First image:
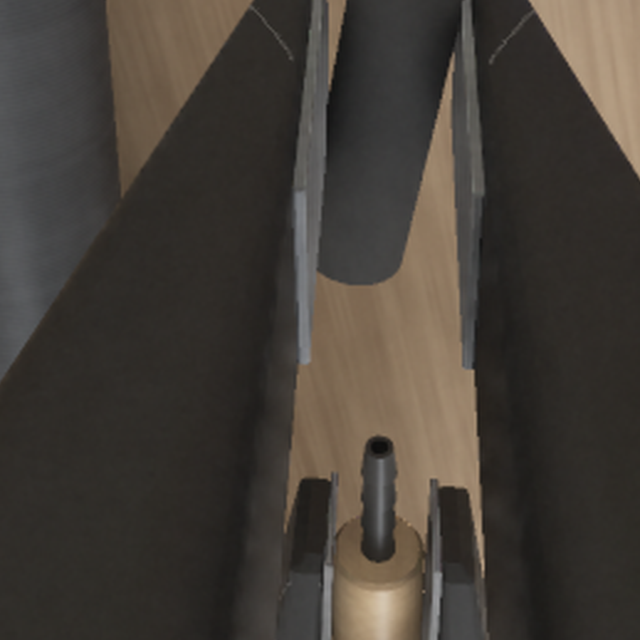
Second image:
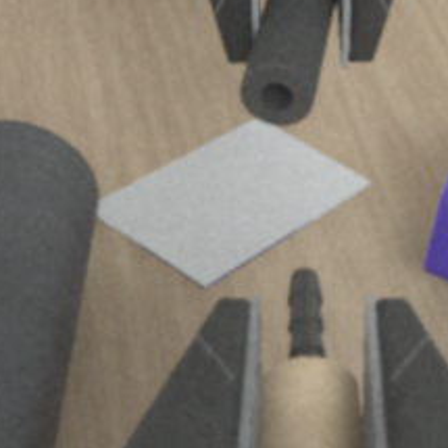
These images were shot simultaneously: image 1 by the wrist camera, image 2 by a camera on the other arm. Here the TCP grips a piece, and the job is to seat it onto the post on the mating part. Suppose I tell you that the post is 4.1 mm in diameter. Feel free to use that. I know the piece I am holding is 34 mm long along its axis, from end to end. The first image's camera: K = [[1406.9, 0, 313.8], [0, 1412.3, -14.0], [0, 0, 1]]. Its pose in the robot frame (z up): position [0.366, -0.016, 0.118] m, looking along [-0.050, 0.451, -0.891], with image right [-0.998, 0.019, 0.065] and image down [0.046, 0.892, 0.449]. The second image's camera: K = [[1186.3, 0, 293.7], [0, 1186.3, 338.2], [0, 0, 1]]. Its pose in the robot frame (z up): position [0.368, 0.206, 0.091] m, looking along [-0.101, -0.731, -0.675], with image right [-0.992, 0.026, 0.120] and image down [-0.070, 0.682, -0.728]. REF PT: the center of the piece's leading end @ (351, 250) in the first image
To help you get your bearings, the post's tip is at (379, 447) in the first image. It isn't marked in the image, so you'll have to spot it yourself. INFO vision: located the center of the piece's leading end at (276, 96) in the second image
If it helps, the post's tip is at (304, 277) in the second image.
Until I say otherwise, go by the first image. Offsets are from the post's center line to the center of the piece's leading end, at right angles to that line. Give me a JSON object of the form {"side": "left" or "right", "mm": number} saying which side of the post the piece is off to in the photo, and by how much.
{"side": "left", "mm": 3.0}
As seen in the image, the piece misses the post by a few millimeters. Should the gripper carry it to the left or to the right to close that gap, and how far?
To the right, 3.0 mm
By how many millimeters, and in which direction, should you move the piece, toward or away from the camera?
3.1 mm away from the camera
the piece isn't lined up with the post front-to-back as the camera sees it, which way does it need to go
back, away from the camera
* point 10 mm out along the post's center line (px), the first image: (380, 382)
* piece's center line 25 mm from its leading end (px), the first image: (396, 40)
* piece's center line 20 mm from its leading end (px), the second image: (297, 13)
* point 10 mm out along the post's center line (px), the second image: (302, 220)
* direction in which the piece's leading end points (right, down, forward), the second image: [-0.14, 0.73, -0.66]
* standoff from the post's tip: 31.1 mm
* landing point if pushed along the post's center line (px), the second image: (278, 257)
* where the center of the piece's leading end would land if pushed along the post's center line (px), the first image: (351, 469)
